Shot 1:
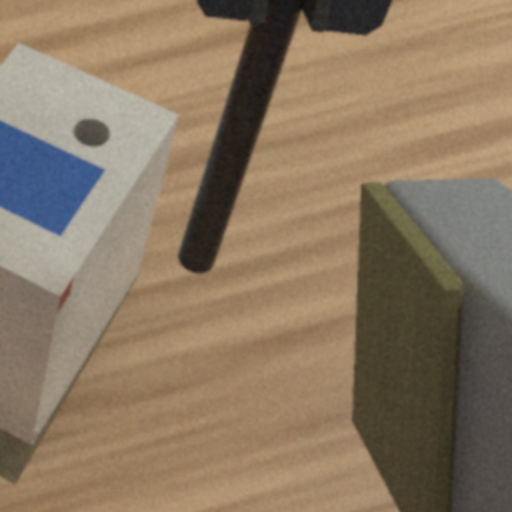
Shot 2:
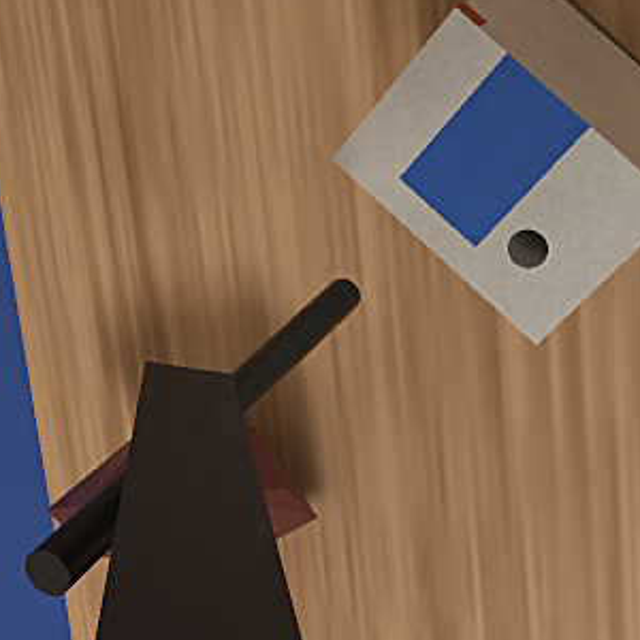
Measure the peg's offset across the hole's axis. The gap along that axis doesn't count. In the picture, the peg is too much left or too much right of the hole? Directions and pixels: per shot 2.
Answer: Too much left

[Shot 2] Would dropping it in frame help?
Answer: No

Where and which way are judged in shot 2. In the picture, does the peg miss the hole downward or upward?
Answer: It misses downward in the picture.
